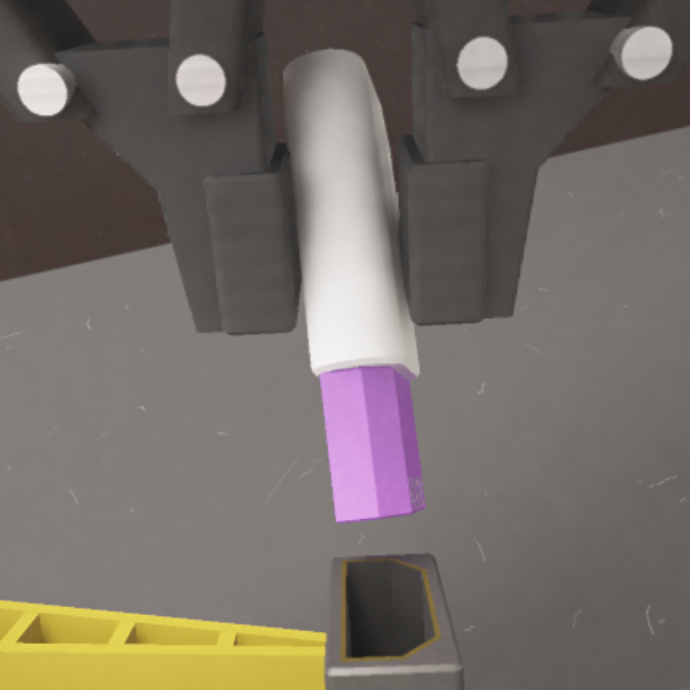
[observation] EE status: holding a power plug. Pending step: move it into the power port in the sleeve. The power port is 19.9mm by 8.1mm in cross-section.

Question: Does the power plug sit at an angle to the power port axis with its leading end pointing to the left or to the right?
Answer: Right
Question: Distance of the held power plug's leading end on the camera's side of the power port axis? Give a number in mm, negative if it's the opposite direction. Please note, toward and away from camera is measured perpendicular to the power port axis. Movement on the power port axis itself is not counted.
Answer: -14.3
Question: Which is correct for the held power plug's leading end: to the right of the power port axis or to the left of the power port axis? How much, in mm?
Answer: Right, 0.4 mm
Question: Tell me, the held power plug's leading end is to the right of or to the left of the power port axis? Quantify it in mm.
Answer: Right, 0.4 mm
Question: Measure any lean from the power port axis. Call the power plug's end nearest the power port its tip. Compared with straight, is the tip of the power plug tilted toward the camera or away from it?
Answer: The tip is tilted 18° toward the camera.
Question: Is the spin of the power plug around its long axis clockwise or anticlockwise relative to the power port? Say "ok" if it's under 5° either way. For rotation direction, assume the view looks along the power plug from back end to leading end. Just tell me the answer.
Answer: Clockwise
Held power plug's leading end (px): (387, 514)
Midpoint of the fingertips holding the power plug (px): (352, 300)
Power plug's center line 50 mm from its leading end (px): (337, 116)
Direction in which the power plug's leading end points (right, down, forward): [0.11, 0.98, -0.17]
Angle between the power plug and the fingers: 35°
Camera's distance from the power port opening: 8.2 cm
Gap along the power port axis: 3.7 mm
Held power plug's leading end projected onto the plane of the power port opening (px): (388, 545)
